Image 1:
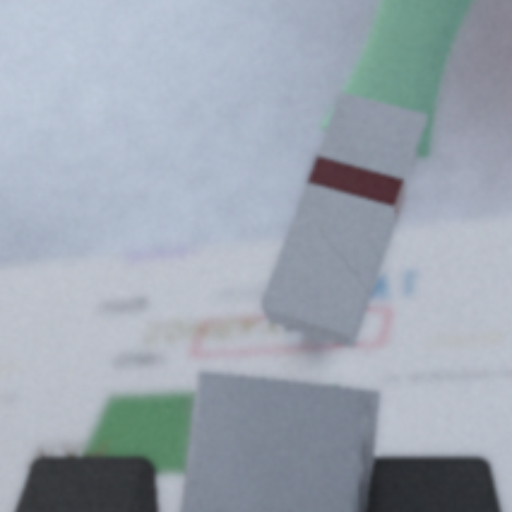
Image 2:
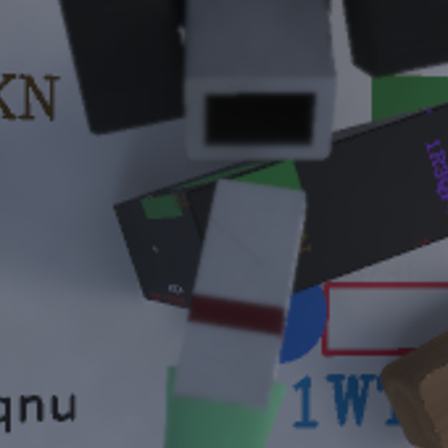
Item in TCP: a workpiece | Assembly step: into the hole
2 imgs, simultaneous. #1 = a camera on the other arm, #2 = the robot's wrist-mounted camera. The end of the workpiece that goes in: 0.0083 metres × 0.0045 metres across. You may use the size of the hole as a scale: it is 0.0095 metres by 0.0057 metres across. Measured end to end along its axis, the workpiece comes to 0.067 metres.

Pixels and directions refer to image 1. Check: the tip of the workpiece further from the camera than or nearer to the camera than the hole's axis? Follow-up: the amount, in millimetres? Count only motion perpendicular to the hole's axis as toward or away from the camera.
5.5 mm further
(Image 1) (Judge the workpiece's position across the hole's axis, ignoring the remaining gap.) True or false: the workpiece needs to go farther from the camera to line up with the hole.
False
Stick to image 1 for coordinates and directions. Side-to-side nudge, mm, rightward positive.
-0.7 mm
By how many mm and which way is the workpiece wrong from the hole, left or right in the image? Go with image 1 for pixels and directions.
0.7 mm right
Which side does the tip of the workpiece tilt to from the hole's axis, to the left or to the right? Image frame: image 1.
left
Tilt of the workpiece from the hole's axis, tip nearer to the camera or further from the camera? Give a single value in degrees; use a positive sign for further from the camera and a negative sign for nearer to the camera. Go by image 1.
-12
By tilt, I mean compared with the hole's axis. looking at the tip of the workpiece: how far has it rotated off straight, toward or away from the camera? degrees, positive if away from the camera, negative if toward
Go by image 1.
-12°
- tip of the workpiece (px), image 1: (306, 328)
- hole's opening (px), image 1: (292, 380)
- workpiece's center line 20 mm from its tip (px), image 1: (378, 130)
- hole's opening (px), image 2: (259, 120)
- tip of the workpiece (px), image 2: (262, 197)
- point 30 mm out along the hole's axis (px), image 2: (272, 380)
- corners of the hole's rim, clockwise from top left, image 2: (208, 96), (312, 95), (308, 142), (208, 143)
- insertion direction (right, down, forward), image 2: [-0.02, -0.80, 0.60]
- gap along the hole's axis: 4.5 mm
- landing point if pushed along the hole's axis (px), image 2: (260, 164)
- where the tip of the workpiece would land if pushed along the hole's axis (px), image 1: (301, 381)
